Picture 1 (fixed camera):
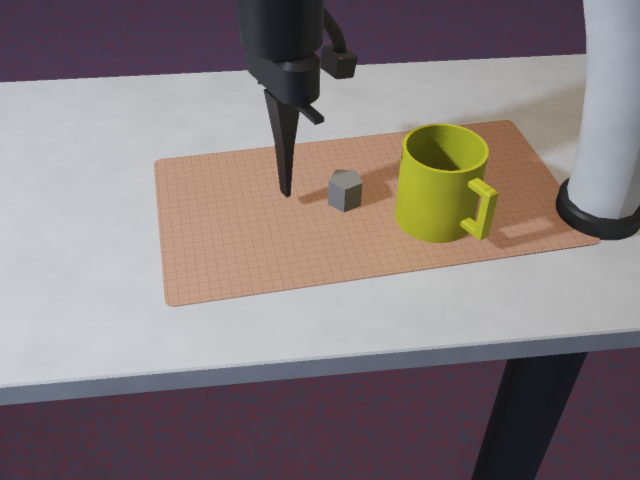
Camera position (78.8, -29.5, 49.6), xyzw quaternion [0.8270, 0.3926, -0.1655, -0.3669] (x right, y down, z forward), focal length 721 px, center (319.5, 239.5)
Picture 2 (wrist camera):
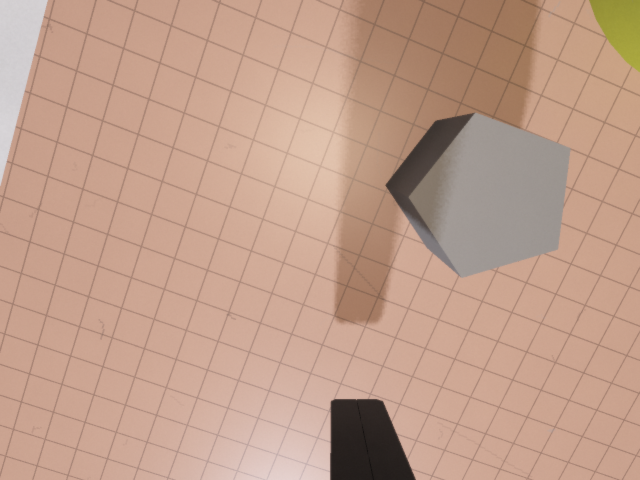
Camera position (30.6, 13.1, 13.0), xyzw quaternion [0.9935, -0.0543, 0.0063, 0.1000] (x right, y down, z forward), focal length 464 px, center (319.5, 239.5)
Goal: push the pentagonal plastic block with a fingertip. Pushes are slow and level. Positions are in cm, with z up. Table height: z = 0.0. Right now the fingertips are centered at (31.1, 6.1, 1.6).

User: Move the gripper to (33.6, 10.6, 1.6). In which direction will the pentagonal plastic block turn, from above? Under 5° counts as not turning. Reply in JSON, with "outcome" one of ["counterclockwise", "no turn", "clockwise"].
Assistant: {"outcome": "no turn"}
